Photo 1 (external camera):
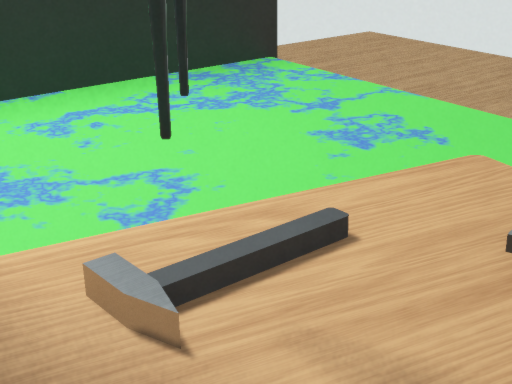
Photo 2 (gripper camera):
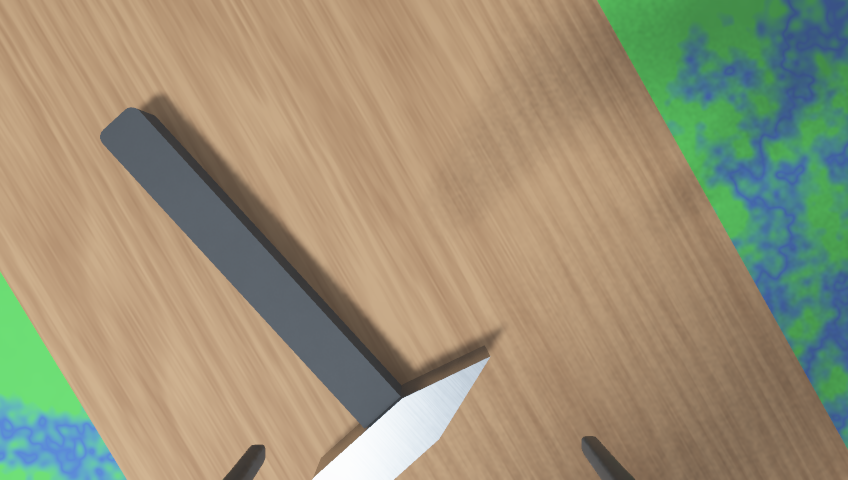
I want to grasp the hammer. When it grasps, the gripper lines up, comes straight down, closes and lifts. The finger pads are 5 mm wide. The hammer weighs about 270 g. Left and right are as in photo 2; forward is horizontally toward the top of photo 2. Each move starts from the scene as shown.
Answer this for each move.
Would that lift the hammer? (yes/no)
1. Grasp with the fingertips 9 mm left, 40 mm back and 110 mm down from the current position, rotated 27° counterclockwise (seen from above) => no
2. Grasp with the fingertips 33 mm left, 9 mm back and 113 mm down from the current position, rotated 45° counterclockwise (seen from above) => yes
